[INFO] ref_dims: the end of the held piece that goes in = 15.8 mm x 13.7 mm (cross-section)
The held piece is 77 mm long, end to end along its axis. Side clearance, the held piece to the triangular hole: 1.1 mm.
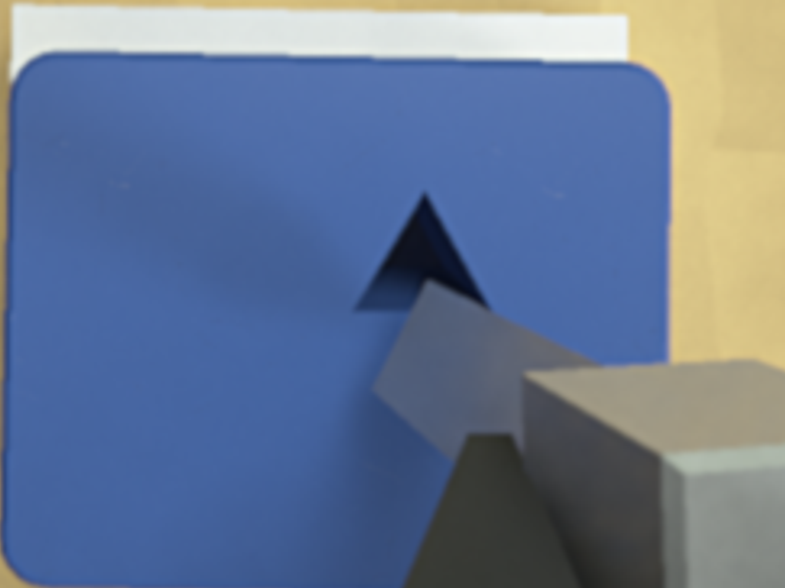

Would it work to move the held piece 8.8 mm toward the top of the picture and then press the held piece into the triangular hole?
Not yet. Swing the held piece's back end 10.1 deg to the left, pivoting on its tip. Roll it 2.1 deg clockwise, as seen from its back end. Then make that move, and slide it straight in.
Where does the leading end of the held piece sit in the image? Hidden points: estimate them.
(427, 349)
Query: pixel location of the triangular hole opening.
(423, 271)
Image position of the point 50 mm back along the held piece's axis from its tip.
(617, 474)
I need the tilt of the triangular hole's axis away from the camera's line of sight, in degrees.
13.1 deg
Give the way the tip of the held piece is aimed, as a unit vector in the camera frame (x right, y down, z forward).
[-0.17, 0.03, 0.98]
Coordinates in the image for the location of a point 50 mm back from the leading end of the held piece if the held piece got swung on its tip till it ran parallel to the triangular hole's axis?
(519, 485)
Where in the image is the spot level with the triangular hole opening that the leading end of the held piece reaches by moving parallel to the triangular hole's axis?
(418, 336)
